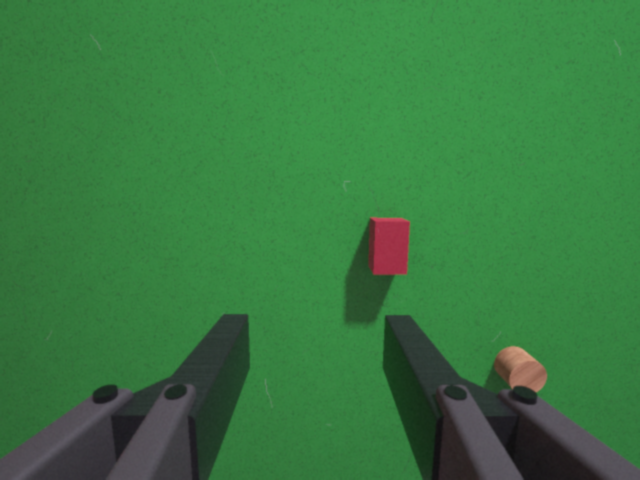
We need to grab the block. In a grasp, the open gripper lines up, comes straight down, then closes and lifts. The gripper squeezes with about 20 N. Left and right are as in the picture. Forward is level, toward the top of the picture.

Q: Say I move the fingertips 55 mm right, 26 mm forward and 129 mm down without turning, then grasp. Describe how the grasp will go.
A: It's held firmly, and lifts cleanly.
